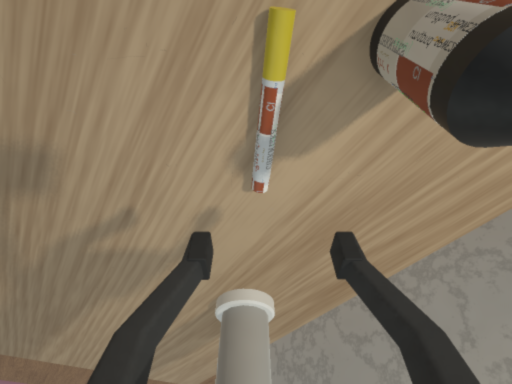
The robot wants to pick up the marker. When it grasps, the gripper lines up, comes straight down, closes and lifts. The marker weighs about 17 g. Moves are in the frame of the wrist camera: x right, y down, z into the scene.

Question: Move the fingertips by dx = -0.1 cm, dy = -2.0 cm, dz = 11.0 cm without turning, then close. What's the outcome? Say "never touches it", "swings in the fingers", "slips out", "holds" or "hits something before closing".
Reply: never touches it

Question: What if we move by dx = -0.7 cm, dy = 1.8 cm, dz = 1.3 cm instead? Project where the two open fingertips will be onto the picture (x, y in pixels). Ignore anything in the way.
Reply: (205, 267) and (315, 267)

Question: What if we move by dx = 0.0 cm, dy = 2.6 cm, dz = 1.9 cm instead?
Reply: (217, 277) and (323, 276)
